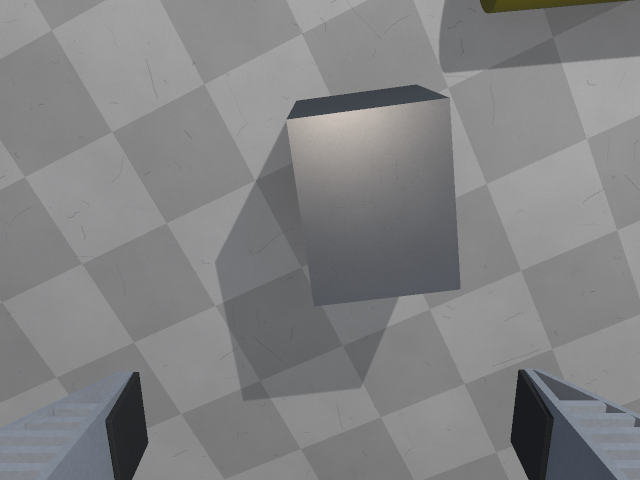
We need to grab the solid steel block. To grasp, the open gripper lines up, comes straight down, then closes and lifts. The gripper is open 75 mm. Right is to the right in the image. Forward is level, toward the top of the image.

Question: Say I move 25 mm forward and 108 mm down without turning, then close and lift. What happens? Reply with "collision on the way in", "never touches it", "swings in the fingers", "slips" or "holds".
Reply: collision on the way in

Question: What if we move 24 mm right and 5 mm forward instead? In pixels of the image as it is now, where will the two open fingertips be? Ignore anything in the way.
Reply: (259, 388) and (635, 386)

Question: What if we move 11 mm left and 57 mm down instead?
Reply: (163, 293) and (415, 290)

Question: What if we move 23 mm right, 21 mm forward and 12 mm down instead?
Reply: (260, 287) and (616, 284)

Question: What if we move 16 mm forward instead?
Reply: (136, 338) and (522, 335)
